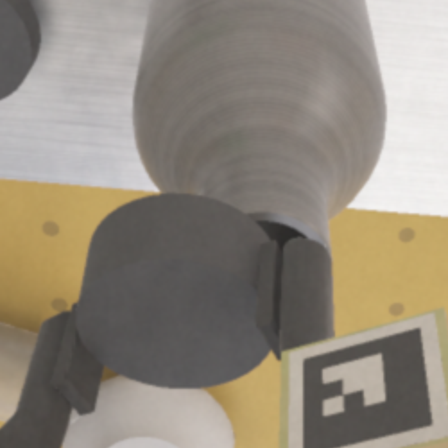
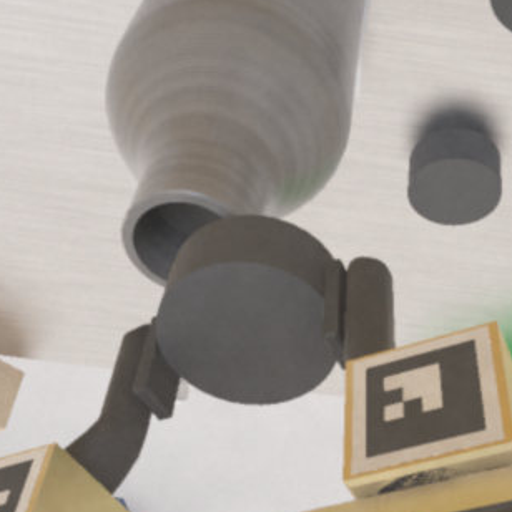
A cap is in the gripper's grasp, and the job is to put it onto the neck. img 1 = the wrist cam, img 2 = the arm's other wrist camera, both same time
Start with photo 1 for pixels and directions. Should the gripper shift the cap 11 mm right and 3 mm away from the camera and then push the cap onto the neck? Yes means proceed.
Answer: No. Swing the cap's rear end 5.4° towards the camera, pivoting on its leading end. Then make that move, and guide it straight on.
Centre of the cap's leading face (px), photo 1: [183, 263]
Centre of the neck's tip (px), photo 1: [262, 266]
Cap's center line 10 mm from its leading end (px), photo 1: [178, 317]
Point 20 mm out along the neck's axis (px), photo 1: [264, 366]
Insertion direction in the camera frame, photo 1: [-0.03, -0.70, 0.71]
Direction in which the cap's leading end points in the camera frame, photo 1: [-0.01, -0.77, 0.64]
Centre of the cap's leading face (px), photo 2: [258, 288]
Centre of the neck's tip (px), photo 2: [187, 247]
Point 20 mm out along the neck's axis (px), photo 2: [158, 339]
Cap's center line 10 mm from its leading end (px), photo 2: [250, 329]
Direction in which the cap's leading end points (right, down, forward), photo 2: [0.04, -0.65, 0.76]
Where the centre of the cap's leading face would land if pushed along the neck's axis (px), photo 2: [262, 271]
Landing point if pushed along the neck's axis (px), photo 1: [184, 245]
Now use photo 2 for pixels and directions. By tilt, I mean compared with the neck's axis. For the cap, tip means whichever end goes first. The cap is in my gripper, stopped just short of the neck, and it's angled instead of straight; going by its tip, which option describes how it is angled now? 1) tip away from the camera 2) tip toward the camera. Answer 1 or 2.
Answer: 1
